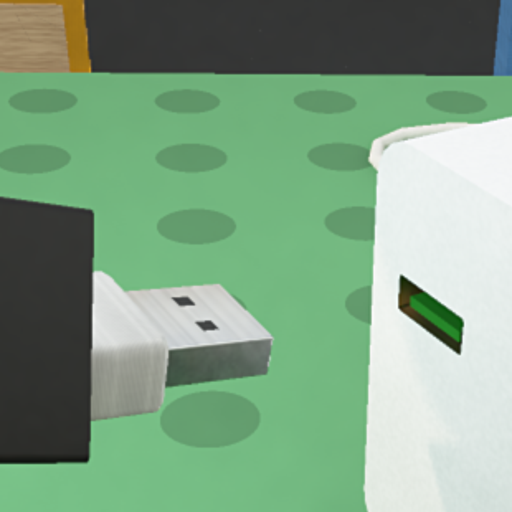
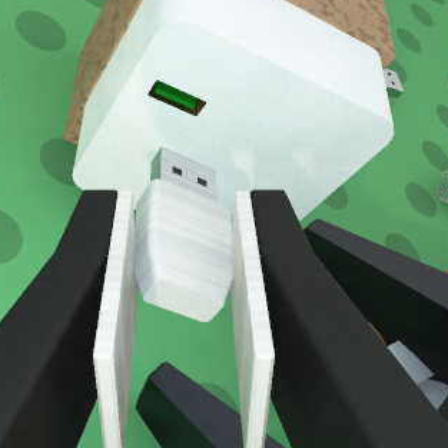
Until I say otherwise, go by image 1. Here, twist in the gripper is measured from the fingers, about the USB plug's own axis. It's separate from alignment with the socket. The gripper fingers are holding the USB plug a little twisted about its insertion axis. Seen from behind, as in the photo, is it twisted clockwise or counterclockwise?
Clockwise

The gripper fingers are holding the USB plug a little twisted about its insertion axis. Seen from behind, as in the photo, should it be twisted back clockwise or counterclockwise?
Counterclockwise

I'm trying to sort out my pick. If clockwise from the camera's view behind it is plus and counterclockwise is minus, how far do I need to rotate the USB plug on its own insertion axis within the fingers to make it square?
-28.9°

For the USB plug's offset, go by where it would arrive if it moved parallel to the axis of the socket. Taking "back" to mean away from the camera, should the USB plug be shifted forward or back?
back

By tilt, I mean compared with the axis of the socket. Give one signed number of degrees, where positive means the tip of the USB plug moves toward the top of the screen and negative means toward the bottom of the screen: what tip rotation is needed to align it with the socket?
9.4

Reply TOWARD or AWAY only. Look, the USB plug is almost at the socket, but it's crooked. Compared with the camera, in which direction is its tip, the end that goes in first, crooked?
AWAY

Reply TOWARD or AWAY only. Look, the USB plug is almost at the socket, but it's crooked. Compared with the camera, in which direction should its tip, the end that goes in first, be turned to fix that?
TOWARD

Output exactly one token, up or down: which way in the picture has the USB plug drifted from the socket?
up

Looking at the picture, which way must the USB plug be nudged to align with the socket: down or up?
Down
